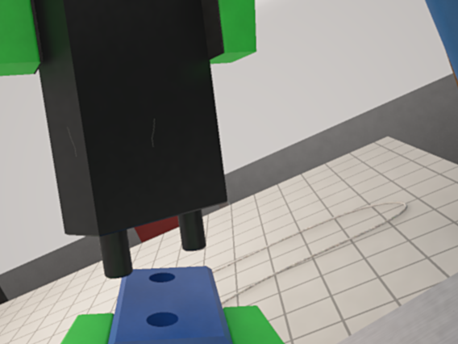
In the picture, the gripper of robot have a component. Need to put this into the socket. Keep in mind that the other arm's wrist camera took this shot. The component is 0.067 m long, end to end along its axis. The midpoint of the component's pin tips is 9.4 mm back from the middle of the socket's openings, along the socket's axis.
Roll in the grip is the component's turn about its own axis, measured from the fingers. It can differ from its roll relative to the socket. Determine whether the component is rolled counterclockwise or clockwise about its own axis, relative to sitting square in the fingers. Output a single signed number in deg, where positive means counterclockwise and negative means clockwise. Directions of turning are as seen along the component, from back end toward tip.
+22

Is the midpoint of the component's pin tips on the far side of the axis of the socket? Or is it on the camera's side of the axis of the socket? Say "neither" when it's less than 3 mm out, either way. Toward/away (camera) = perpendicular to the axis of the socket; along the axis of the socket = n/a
neither

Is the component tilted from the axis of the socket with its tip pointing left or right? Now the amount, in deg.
right, 6°

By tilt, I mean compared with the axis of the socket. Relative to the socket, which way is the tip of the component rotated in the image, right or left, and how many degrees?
Right, 6 degrees

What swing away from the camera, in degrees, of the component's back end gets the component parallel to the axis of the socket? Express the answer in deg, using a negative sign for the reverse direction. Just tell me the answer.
-7

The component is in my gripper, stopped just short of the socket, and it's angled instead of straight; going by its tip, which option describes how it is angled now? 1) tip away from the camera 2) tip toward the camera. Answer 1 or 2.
2

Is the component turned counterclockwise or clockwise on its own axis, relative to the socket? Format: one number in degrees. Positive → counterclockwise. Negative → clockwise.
-47
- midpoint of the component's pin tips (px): [159, 261]
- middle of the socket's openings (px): [162, 296]
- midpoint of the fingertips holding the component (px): [131, 63]
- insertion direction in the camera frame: [0.02, 0.98, 0.21]
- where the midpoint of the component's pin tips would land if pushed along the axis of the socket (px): [161, 296]
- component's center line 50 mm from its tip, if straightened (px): [152, 55]
